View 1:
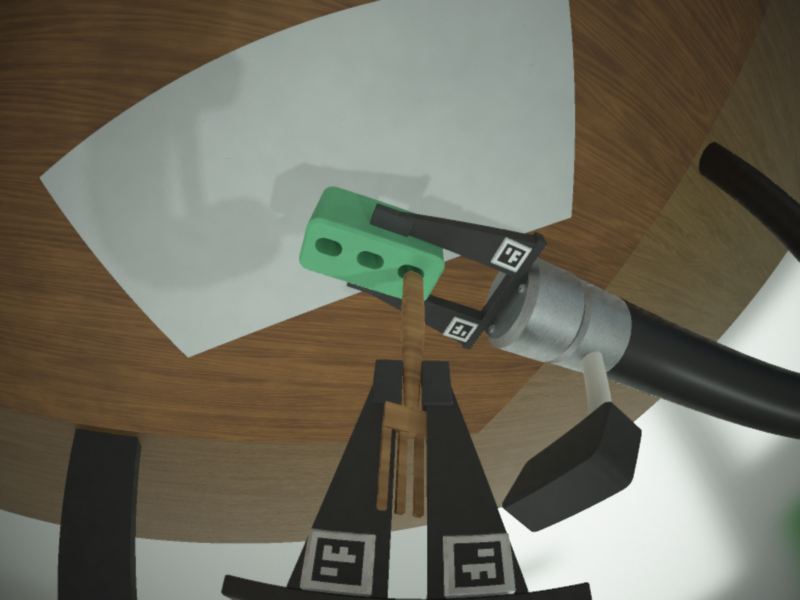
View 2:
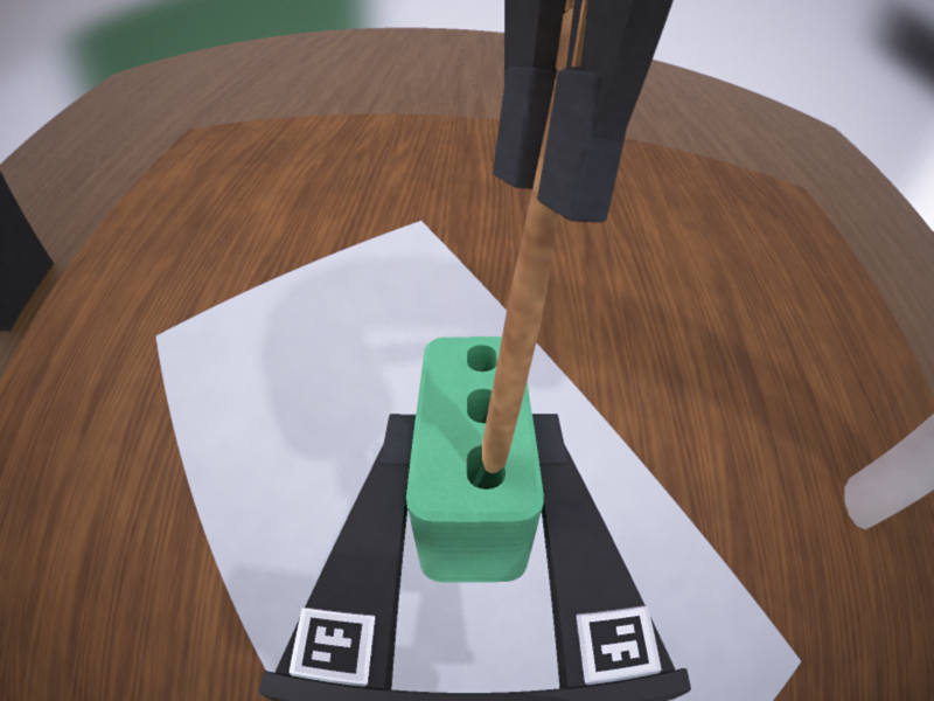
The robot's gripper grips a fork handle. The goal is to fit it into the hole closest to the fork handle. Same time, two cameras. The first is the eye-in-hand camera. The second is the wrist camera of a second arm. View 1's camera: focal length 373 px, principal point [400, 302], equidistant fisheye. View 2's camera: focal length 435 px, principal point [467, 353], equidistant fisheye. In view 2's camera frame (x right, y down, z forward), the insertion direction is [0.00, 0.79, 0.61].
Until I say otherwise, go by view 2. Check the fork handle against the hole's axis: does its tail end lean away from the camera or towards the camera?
Away

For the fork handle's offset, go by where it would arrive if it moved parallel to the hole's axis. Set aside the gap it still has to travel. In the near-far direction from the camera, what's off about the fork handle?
It's too near the camera.

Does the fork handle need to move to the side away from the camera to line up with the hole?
Yes

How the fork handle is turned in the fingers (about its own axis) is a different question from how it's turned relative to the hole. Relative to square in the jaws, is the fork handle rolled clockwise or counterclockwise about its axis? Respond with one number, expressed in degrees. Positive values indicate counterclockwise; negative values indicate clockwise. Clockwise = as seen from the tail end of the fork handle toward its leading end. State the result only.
-20.8

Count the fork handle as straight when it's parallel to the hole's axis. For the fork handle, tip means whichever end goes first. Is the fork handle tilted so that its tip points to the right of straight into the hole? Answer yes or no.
no

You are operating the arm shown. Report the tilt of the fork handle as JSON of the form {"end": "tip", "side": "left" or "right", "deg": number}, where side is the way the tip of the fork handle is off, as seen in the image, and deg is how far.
{"end": "tip", "side": "left", "deg": 6.2}

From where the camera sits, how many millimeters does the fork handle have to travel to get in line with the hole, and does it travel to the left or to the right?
1.4 mm, to the left

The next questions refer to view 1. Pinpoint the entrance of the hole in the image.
[410, 273]

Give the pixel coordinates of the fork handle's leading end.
[413, 274]

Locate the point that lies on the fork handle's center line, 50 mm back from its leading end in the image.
[412, 337]

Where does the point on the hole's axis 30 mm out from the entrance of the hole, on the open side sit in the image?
[410, 312]

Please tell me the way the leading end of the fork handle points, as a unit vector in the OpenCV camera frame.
[0.03, -0.57, 0.82]

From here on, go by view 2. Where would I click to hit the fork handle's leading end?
[491, 463]

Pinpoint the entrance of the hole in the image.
[485, 466]

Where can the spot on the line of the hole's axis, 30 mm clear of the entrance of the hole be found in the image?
[489, 377]

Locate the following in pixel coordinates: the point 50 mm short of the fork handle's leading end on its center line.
[530, 279]

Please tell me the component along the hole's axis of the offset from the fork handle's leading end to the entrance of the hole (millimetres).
2.4 mm

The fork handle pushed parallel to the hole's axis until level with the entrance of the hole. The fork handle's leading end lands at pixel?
[491, 469]

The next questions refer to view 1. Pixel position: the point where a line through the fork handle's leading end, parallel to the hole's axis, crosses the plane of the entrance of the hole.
[413, 271]

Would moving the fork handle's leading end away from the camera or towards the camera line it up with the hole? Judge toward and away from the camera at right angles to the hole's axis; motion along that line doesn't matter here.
Away

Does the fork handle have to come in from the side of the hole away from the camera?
No
